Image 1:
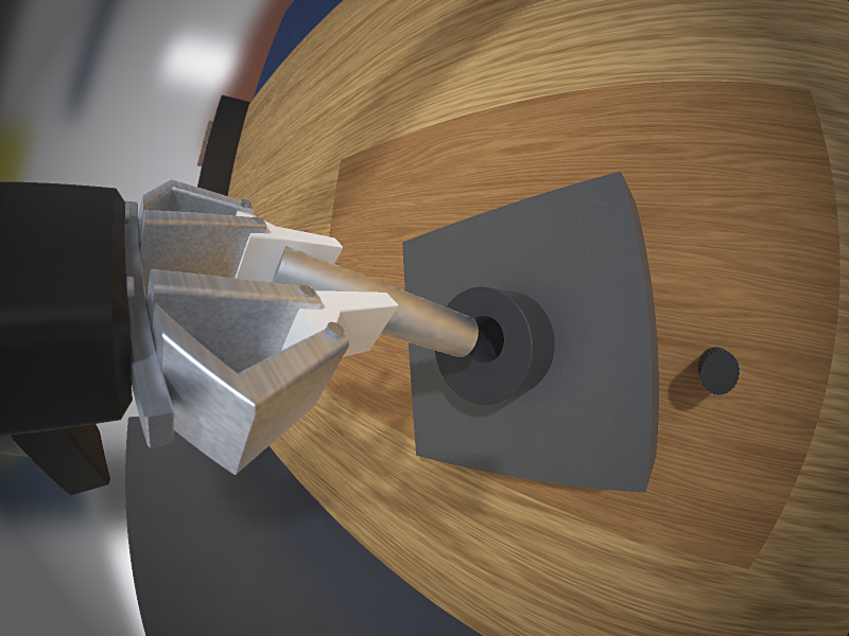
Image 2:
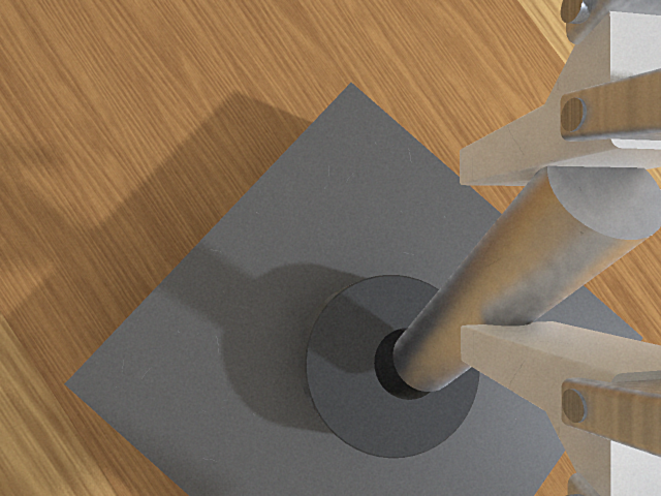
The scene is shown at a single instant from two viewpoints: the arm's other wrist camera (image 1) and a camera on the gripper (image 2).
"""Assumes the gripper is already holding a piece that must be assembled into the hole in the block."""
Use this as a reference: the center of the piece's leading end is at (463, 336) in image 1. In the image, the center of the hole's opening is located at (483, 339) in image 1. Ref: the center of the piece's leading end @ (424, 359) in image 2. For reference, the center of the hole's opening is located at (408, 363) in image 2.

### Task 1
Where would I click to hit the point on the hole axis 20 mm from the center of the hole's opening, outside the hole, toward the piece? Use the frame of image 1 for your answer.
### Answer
(459, 341)
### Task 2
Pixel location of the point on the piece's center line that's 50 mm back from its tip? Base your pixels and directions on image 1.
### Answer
(369, 304)
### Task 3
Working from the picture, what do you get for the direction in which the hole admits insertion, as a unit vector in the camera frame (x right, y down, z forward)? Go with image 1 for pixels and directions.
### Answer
[0.70, 0.01, 0.71]
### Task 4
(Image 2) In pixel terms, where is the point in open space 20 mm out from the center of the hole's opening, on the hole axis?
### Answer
(428, 367)
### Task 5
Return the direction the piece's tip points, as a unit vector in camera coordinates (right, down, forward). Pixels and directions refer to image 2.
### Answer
[-0.15, 0.49, 0.86]
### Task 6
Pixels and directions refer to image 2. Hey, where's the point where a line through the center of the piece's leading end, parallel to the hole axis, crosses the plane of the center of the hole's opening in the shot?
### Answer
(409, 357)
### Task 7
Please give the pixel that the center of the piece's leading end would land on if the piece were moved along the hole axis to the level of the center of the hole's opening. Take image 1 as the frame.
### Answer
(481, 335)
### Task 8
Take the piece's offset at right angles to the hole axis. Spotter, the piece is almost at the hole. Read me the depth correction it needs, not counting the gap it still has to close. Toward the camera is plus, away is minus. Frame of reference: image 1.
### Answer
+1.1 mm
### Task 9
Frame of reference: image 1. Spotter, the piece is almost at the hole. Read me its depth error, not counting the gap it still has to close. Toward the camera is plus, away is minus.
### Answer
-1.1 mm
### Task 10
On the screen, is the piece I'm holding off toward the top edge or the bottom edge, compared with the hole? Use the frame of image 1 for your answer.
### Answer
top
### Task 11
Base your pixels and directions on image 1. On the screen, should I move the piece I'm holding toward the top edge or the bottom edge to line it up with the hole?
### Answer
bottom
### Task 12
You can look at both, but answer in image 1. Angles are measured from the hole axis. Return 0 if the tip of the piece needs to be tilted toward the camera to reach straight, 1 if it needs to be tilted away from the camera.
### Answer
1
